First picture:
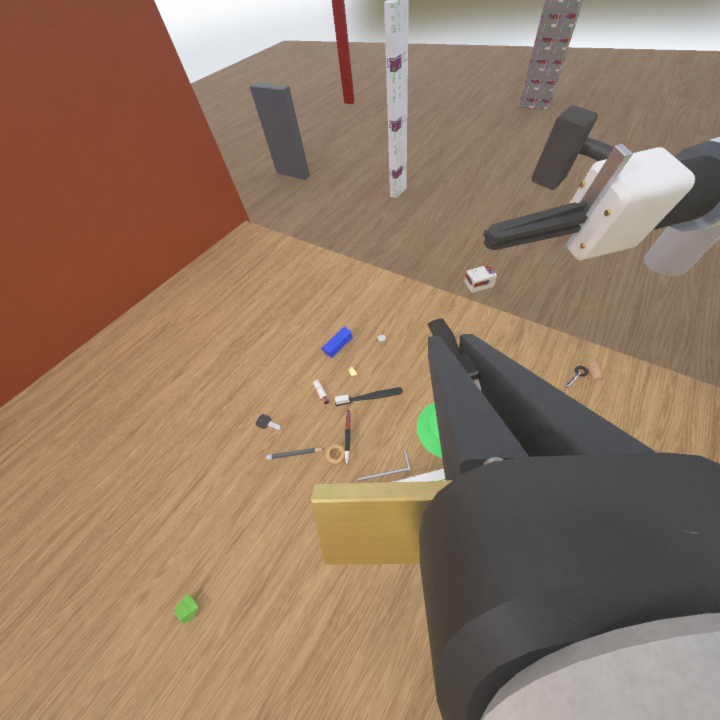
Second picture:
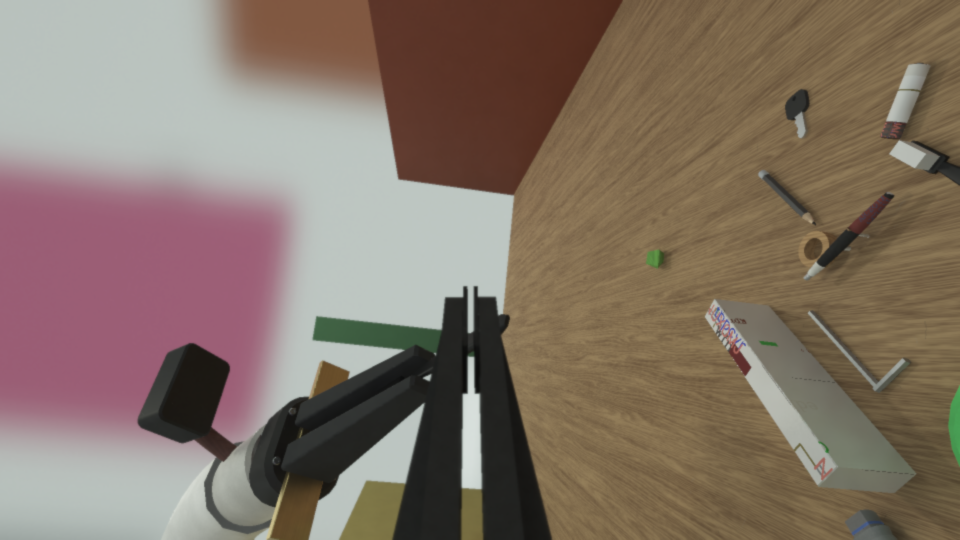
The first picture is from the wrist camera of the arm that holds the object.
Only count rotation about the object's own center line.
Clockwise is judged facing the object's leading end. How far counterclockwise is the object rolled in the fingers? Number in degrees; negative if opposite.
-15
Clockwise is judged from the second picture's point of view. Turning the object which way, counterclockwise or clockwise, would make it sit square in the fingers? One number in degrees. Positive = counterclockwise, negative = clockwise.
15
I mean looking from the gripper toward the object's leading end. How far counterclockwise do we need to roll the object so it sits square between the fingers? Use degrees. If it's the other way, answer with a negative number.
-15
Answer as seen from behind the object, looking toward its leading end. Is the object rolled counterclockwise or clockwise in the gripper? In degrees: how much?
counterclockwise, 15°
